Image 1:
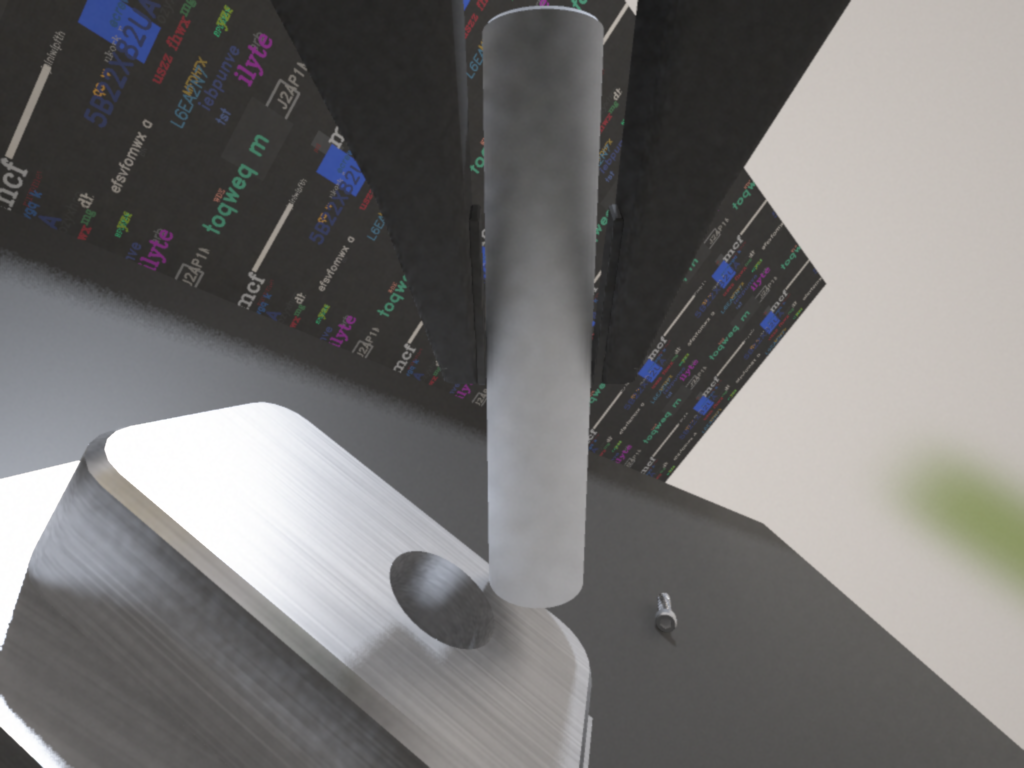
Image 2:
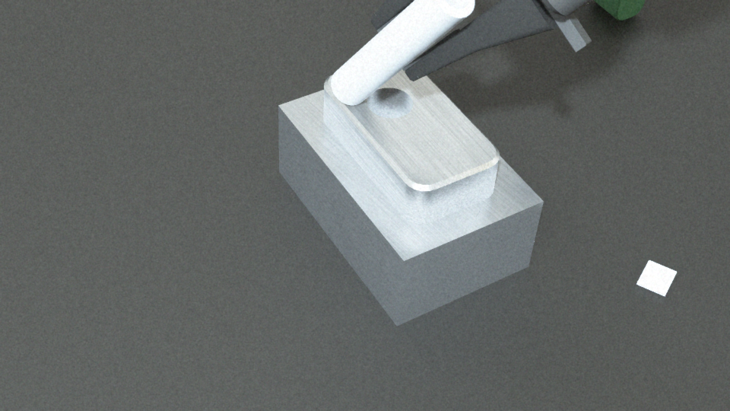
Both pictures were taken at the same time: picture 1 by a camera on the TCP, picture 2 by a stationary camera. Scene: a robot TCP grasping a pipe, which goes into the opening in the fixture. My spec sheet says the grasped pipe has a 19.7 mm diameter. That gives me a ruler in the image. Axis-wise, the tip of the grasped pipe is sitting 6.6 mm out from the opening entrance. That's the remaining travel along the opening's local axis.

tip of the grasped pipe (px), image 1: (535, 577)
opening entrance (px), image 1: (443, 596)
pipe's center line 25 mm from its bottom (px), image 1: (537, 467)
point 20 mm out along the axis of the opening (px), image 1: (503, 515)
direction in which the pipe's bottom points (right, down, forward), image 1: [0.00, 0.97, 0.25]
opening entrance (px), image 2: (390, 102)
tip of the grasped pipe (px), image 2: (349, 86)
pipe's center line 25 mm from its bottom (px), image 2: (372, 67)
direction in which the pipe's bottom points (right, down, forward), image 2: [-0.45, 0.28, 0.85]
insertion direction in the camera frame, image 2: [-0.05, 0.69, 0.72]
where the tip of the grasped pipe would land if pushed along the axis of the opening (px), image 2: (348, 96)
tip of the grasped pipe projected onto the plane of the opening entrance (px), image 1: (518, 600)
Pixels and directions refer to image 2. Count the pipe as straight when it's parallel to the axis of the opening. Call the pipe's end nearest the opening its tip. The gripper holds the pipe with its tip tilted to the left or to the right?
The tip is tilted to the left.
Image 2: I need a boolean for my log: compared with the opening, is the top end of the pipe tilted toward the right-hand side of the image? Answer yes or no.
yes
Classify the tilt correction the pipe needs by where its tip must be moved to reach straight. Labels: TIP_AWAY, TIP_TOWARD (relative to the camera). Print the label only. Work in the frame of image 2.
TIP_TOWARD
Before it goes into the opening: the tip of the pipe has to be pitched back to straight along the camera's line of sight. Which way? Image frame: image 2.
Toward the lens
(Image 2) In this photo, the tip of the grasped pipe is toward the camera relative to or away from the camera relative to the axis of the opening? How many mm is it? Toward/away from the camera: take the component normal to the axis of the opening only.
away, 2.4 mm
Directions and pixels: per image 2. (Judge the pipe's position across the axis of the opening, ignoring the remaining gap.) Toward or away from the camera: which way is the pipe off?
Away from the camera
